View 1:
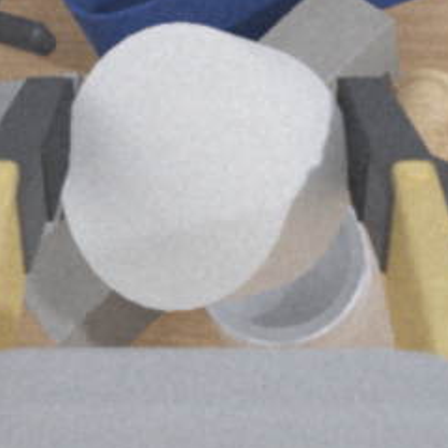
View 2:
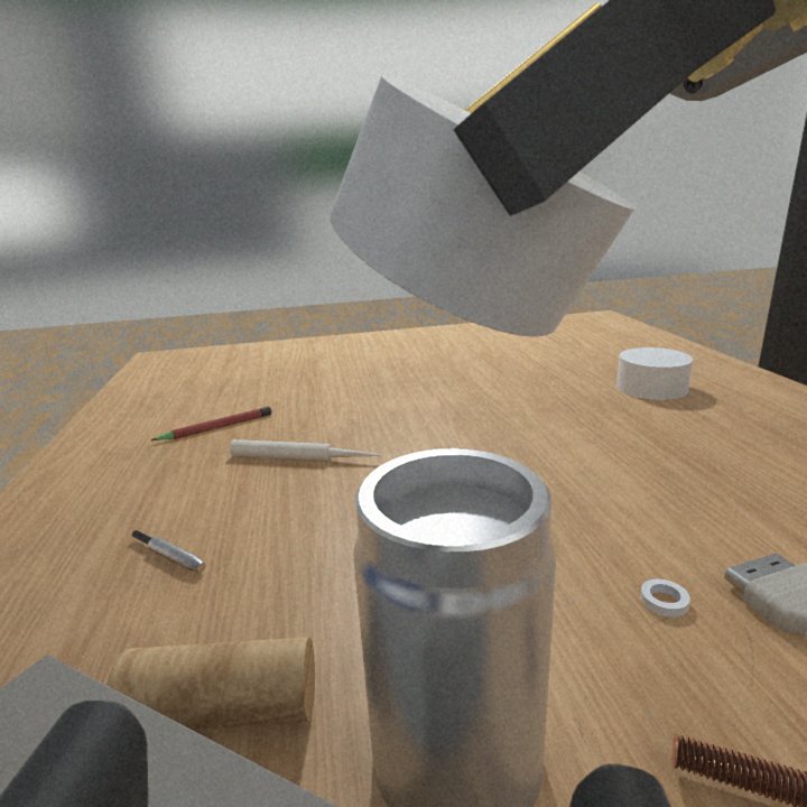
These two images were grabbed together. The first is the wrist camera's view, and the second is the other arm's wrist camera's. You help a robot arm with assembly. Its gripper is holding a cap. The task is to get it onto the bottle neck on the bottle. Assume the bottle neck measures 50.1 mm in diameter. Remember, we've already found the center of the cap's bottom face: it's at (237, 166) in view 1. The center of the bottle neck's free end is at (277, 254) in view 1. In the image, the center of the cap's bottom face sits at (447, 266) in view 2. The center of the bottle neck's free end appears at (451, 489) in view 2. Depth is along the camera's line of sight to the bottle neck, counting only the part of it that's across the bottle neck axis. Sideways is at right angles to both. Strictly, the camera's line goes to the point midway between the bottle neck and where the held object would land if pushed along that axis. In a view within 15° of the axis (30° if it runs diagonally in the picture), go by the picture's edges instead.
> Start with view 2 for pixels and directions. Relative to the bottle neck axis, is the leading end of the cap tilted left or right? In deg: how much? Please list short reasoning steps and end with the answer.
Leading end at (447, 266)
10 mm back along its center line: (468, 224)
If it were straight, that would be at (446, 218)
The difference has a component of 21.8 px right
At about 4.69 px/mm, that's 21.8 / 4.69 = 4.6 mm
Its rear end leans asin(4.6 / 10) = 27° that way, so its leading end points left
Answer: left, 27 degrees
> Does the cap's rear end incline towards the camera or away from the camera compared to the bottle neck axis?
towards
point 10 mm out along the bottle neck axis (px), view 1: (271, 241)
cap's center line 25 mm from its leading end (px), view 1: (174, 163)
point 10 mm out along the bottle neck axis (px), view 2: (451, 455)
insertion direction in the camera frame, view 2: [0.05, 0.93, 0.37]
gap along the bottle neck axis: 56.7 mm
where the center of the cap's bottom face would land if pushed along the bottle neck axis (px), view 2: (451, 489)
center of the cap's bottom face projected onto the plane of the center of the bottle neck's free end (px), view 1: (278, 253)
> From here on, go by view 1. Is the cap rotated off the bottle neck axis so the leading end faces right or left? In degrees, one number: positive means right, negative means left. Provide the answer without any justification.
+26
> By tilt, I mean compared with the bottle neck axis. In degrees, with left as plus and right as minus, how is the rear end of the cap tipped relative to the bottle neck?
+26°
